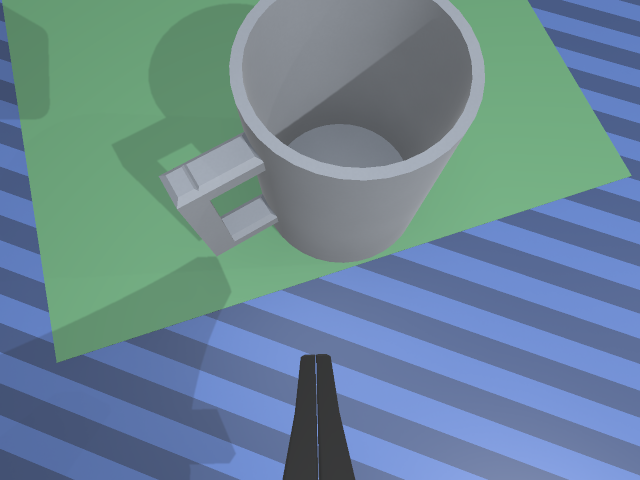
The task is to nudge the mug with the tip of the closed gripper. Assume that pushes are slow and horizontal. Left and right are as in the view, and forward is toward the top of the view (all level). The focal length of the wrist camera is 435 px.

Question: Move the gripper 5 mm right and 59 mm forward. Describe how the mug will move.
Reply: It slides along with almost no turn.

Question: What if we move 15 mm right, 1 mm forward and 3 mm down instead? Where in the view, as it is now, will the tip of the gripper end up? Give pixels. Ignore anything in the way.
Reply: [370, 364]

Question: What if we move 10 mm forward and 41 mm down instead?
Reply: [316, 339]
